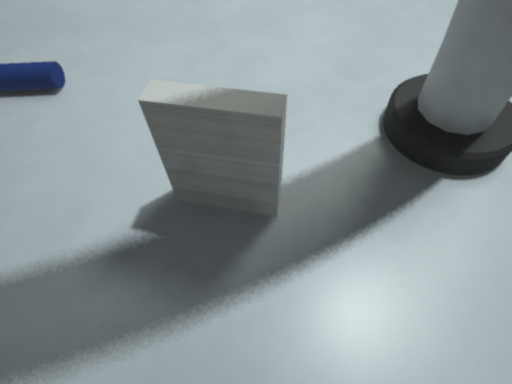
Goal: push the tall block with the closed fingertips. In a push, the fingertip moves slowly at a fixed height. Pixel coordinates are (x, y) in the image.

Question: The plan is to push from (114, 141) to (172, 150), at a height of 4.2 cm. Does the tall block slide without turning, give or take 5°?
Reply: Yes.
